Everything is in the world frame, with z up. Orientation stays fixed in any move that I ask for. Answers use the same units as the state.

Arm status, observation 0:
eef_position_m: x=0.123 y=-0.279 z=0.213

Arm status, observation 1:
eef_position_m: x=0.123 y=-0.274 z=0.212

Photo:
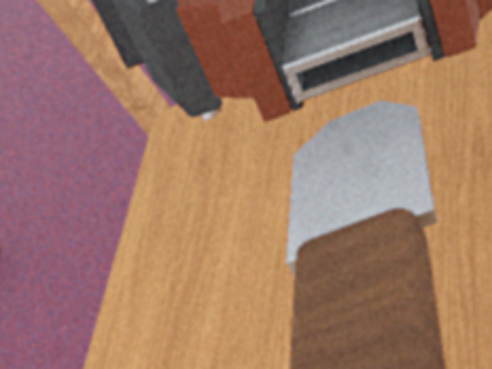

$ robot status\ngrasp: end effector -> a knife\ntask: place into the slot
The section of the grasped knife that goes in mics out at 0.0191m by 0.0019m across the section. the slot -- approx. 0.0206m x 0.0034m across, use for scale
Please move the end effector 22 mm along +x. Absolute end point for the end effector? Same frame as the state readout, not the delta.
x=0.145 y=-0.274 z=0.212
